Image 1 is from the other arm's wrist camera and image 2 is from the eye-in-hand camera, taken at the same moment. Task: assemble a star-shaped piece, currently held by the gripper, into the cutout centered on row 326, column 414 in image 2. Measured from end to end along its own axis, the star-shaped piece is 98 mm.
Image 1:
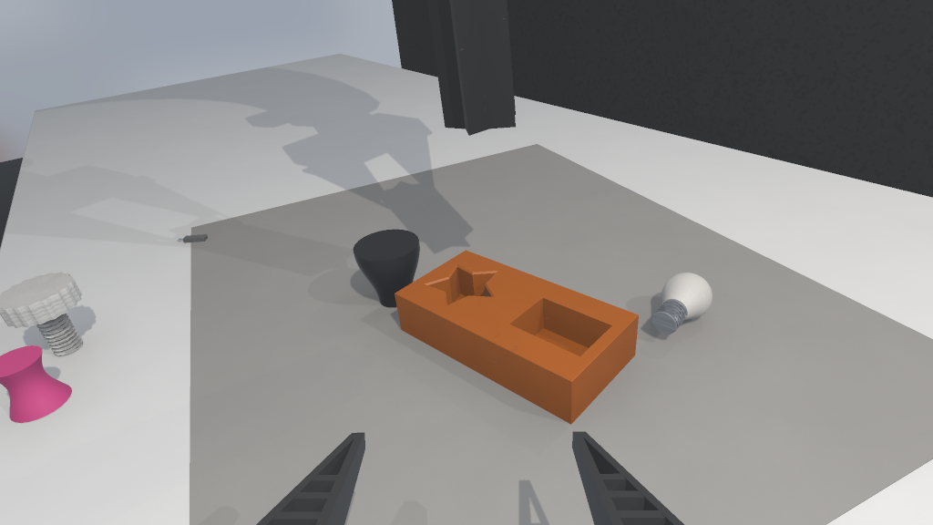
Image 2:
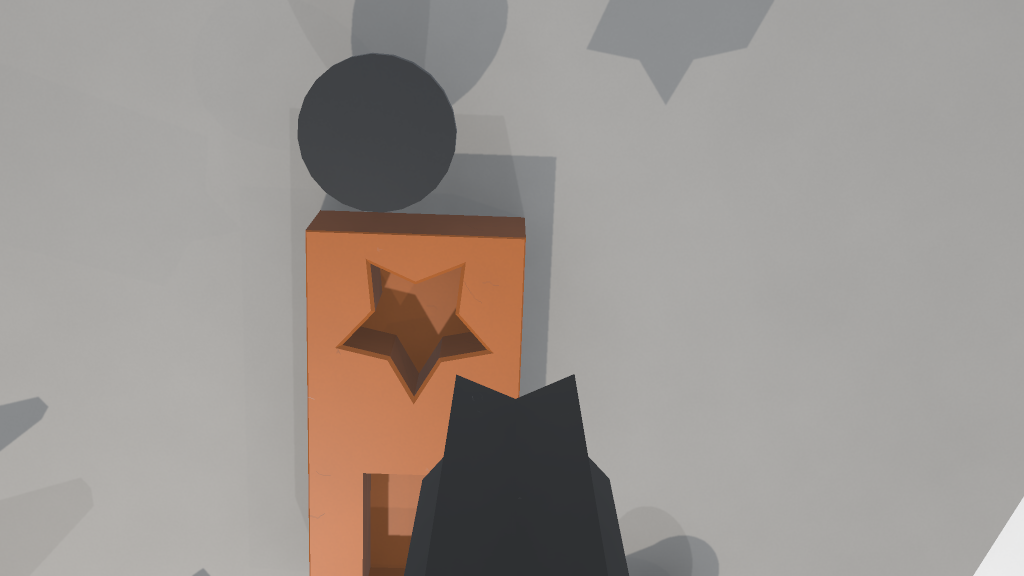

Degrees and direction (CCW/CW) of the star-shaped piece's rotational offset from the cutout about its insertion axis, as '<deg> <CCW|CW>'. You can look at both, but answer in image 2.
2 CCW
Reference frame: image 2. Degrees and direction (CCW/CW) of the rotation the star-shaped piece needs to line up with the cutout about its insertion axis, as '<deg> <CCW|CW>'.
2 CW
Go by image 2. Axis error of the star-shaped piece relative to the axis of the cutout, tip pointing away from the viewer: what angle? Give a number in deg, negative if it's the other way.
2
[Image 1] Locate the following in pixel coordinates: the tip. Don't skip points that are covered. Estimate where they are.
(483, 123)
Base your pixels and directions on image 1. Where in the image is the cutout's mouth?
(463, 283)
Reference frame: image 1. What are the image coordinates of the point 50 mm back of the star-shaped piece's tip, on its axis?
(472, 19)
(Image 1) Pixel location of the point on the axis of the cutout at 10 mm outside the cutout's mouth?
(462, 268)
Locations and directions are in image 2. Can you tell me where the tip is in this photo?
(515, 450)
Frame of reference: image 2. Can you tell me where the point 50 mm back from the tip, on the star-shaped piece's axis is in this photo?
(516, 561)
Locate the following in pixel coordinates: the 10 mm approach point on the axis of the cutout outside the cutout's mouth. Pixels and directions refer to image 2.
(411, 337)
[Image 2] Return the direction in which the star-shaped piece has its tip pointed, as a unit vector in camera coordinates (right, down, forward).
[0.00, -0.23, 0.97]
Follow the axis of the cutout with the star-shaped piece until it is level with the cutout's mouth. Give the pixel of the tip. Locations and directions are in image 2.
(514, 327)
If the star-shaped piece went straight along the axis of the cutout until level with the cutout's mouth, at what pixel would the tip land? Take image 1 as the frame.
(494, 262)
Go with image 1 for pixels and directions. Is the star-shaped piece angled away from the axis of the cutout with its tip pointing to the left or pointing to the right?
right
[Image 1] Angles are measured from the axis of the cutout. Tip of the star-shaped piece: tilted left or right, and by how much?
Right by 2°
